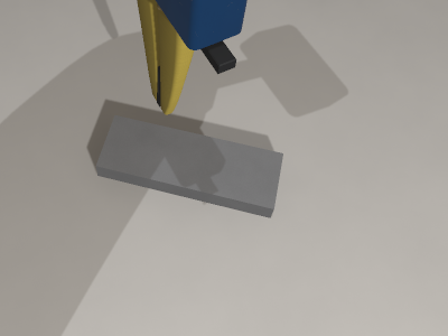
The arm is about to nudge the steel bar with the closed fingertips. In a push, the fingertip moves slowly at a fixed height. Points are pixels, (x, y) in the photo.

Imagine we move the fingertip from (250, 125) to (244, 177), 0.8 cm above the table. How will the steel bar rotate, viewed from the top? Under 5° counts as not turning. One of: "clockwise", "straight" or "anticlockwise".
clockwise

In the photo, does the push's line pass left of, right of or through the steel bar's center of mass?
Right of it

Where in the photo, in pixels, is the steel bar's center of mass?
(189, 164)
